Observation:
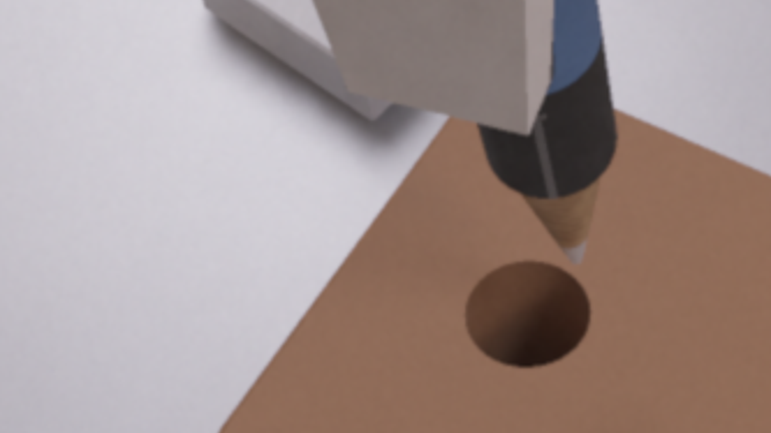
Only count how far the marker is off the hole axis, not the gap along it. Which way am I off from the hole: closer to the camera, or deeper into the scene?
Closer to the camera.
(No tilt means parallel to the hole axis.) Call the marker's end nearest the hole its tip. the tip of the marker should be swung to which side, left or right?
left
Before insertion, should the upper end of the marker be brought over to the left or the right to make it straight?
right
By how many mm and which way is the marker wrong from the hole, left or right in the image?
6.5 mm right
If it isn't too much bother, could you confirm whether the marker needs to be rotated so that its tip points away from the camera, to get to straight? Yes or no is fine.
No
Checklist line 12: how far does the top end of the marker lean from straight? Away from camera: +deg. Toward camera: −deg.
-7°
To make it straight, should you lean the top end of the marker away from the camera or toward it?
away
